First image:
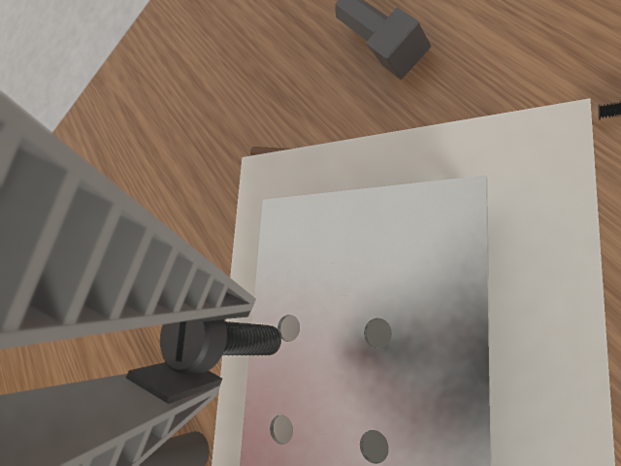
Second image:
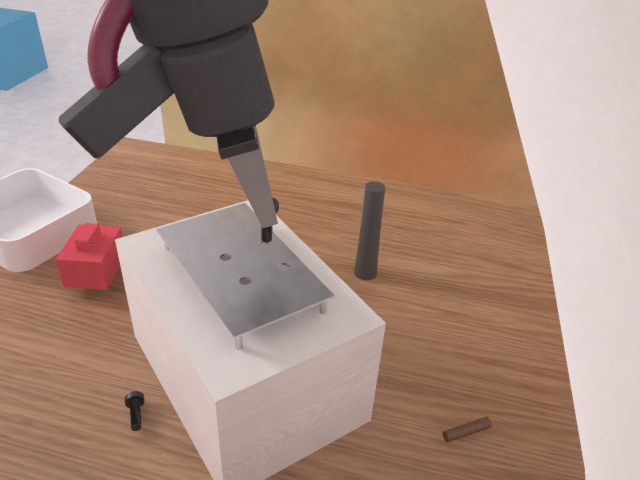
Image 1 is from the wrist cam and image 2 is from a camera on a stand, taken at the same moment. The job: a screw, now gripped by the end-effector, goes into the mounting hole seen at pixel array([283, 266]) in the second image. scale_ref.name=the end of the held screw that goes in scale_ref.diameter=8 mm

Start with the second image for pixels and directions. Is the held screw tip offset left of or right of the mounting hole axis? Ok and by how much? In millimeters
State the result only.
Left, 12 mm
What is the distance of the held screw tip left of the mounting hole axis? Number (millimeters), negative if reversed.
12
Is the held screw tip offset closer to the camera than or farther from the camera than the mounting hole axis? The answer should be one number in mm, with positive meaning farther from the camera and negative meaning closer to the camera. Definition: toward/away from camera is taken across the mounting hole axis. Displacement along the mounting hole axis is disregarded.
-2
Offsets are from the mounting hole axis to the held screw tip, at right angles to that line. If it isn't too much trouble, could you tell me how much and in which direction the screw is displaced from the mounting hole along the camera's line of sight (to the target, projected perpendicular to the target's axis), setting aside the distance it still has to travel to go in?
2 mm toward the camera
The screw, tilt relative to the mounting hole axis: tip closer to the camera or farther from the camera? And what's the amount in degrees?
Closer, 1°
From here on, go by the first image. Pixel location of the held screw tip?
(270, 340)
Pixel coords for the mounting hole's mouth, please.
(288, 328)
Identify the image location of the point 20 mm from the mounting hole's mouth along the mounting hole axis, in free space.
(251, 324)
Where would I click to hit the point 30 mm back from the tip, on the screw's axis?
(185, 336)
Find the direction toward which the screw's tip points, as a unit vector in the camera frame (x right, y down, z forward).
[0.54, 0.21, 0.81]
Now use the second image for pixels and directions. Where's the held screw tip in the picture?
(266, 239)
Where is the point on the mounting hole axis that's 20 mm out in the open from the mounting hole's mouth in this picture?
(283, 244)
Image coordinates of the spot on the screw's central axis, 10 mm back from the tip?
(266, 227)
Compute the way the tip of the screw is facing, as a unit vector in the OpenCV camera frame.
[-0.09, 0.81, 0.58]
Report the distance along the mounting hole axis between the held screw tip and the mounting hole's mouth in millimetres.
26 mm
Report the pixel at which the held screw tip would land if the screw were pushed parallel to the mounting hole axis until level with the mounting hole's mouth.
(266, 268)
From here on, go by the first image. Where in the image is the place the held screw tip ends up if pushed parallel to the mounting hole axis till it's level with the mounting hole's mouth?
(318, 342)
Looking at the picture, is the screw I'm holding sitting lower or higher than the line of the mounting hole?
lower
